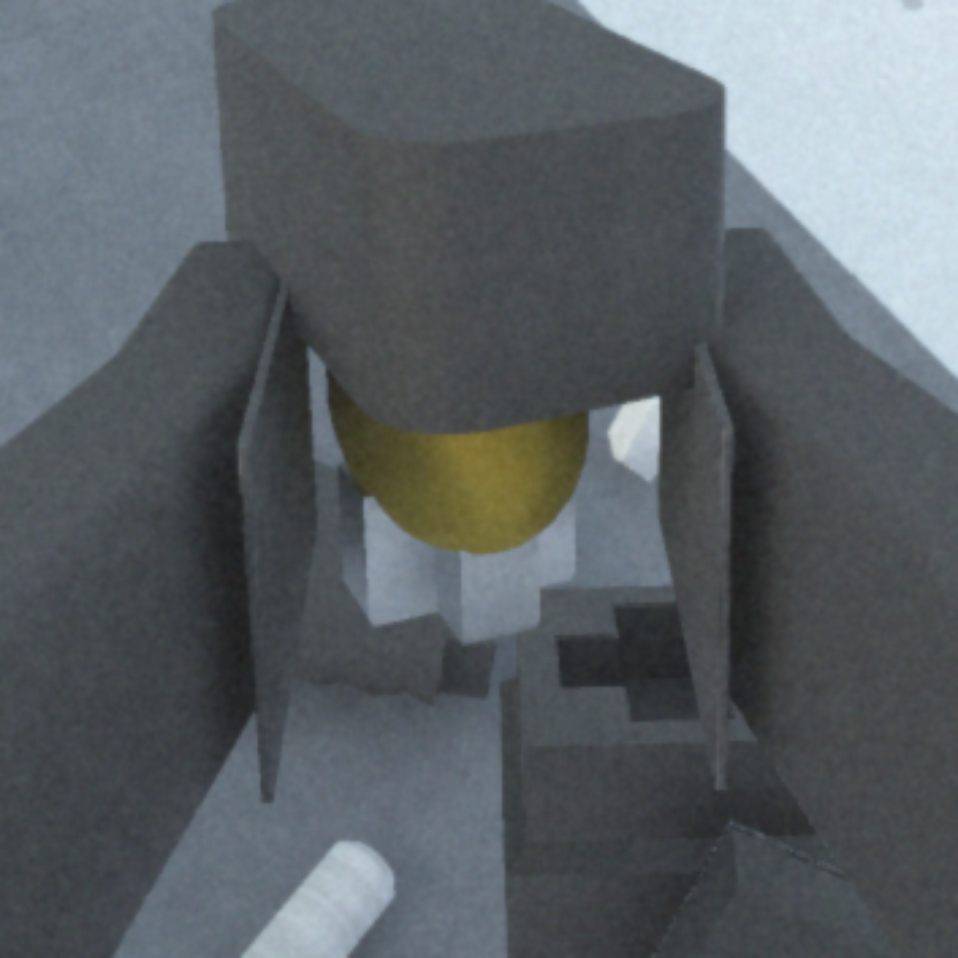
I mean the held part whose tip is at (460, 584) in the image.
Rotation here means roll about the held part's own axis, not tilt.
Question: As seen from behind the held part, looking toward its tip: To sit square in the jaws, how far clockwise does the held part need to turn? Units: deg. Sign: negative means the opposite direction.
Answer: 22
